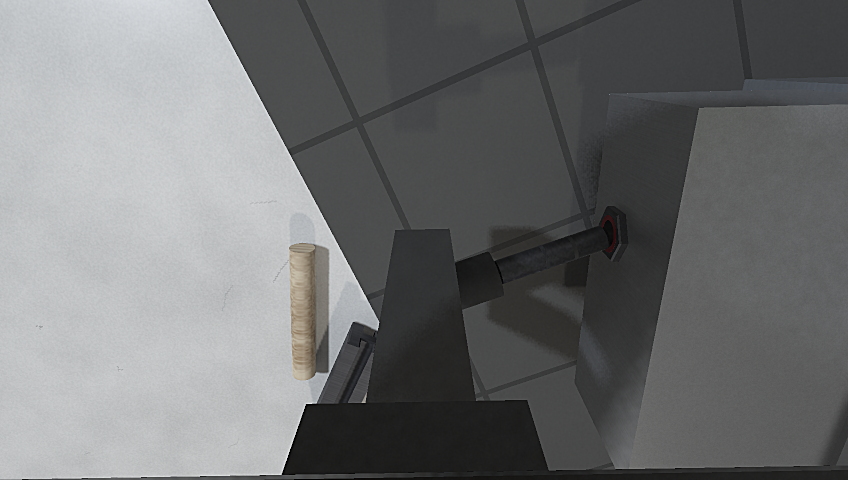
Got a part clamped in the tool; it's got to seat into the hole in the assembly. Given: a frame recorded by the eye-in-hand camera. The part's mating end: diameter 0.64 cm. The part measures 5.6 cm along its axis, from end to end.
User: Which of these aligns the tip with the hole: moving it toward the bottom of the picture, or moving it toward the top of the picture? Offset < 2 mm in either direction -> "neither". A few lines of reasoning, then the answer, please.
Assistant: Tip at [605, 236], hole at [608, 233]
Gap along the axis ≈ 0.8 mm
Pushed straight in, it lands at [608, 236]
Its miss has a component of 2.5 px toward the bottom of the picture
Scale that way ≈ 3.89 px/mm
Offset = 2.5 / 3.89 = 0.6 mm
So: neither

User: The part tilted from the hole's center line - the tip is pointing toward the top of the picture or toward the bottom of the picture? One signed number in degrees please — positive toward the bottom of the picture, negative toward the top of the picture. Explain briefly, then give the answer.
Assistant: Tip at [605, 236]
30 mm back along its center line: [495, 273]
If it were straight, that would be at [488, 238]
The difference has a component of 34.7 px toward the bottom of the picture
At about 3.9 px/mm, that's 34.7 / 3.9 = 8.9 mm
Its back end leans asin(8.9 / 30) = 17° that way, so its tip points toward the top of the picture
So: -17
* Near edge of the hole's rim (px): [613, 233]
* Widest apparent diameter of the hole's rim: 27 px
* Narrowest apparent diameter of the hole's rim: 11 px
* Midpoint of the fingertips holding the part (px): [423, 290]
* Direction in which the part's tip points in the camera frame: [0.95, -0.32, 0.02]
